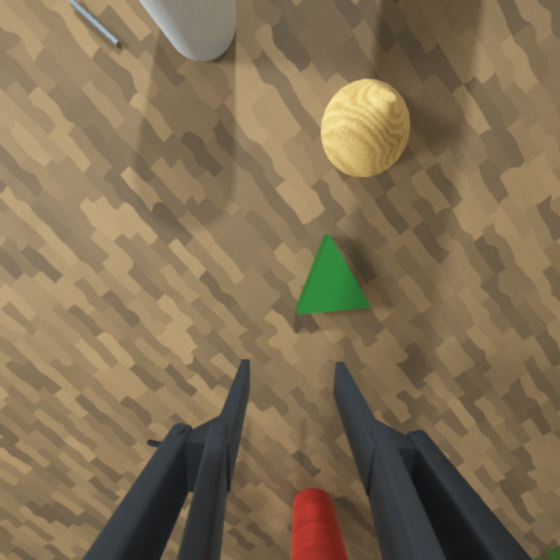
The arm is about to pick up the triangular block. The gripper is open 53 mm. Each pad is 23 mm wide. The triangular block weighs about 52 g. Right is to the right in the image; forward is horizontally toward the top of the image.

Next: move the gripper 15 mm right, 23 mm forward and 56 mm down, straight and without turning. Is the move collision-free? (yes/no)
yes

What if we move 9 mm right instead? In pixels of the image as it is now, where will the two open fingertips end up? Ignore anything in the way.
(263, 376) and (348, 378)

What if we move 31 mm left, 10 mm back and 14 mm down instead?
(208, 376) and (284, 379)
